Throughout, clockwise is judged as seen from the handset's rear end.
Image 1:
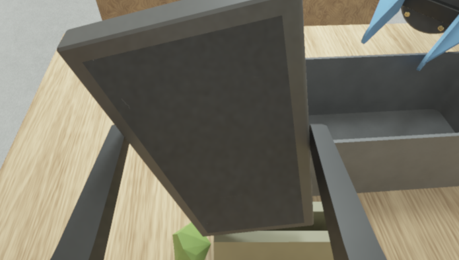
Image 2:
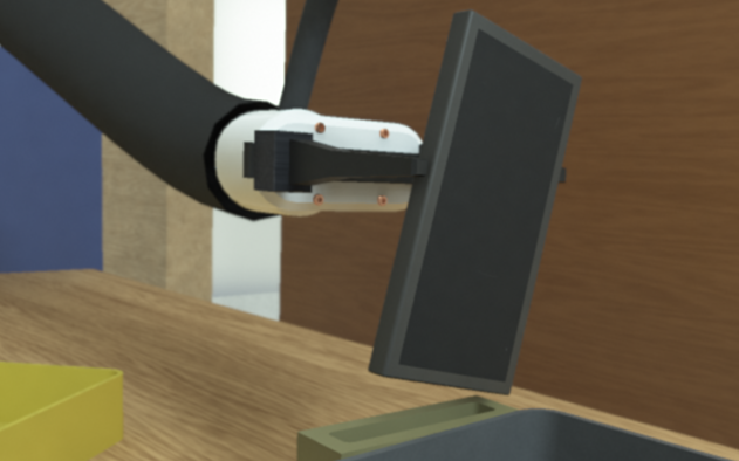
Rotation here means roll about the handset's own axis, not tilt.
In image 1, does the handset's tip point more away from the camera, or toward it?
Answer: away
